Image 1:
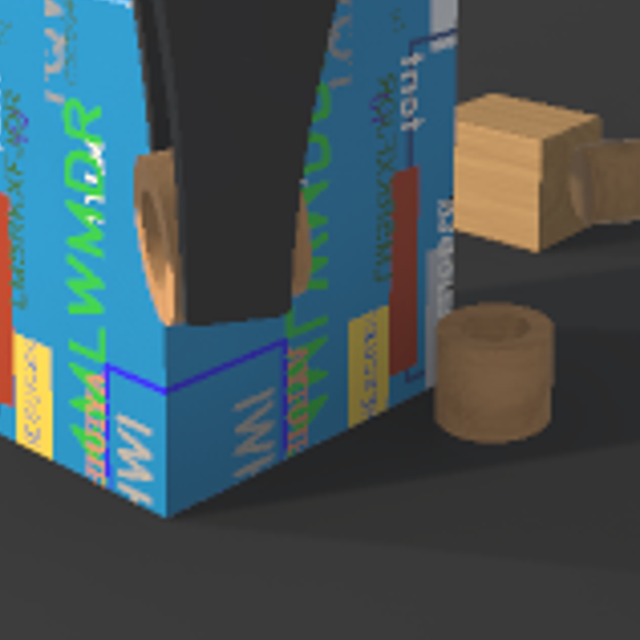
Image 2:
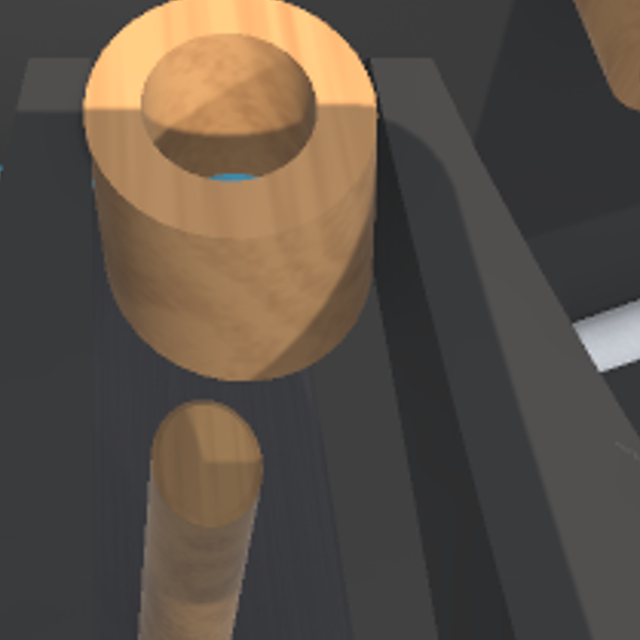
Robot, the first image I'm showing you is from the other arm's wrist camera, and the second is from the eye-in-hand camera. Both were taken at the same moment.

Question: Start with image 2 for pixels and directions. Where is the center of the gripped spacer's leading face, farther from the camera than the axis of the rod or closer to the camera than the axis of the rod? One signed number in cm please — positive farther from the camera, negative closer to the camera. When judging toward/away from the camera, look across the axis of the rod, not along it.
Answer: -0.03

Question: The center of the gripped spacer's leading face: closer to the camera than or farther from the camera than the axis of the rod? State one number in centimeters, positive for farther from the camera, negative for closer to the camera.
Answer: -0.03
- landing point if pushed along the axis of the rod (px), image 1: [580, 182]
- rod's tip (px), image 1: [580, 184]

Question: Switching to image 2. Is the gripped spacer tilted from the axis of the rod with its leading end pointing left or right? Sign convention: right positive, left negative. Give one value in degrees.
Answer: 7

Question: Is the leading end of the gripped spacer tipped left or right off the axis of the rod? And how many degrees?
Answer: right, 7°
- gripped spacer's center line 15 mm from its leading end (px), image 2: [229, 122]

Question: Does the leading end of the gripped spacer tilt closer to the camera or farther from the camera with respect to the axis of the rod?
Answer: closer

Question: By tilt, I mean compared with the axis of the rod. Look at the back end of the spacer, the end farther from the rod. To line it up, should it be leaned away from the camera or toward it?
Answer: Toward it
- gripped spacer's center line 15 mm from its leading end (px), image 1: [171, 236]
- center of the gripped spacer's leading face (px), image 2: [236, 245]
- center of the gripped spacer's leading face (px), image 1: [286, 211]
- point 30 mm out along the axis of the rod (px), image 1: [367, 205]
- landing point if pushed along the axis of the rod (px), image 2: [208, 461]
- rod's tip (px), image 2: [207, 457]
